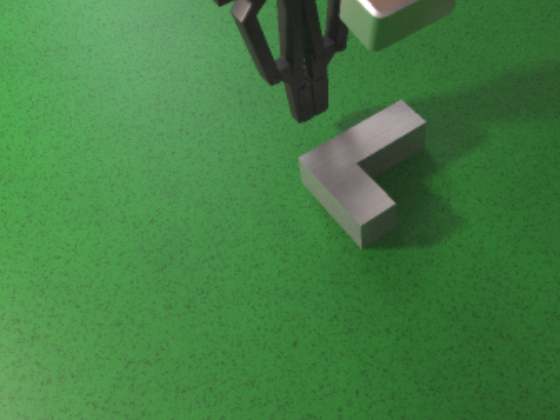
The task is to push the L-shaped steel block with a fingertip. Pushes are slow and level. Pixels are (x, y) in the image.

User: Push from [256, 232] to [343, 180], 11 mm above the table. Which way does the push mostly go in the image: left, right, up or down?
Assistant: right

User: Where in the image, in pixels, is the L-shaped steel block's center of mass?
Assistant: [362, 168]

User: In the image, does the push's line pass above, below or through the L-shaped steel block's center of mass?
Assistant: Through it

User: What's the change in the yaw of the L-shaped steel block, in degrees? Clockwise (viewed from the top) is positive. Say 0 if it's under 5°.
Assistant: 0
